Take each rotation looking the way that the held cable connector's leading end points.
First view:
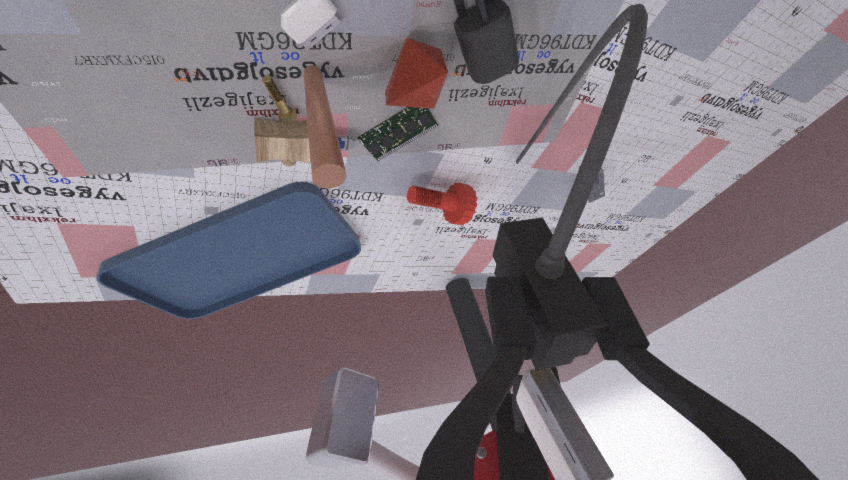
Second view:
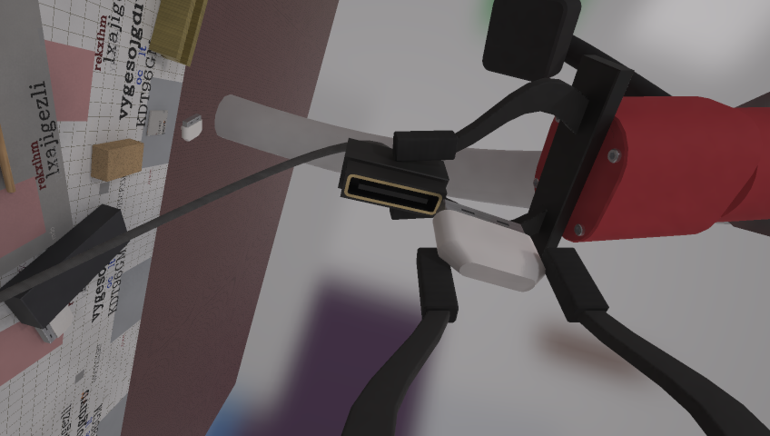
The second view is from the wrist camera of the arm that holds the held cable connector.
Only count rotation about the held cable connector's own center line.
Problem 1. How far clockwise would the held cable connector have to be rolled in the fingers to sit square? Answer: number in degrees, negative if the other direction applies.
-21
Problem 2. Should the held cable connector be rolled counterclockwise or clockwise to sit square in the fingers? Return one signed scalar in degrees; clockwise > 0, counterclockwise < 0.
-21
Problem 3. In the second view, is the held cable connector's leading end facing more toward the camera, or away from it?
away
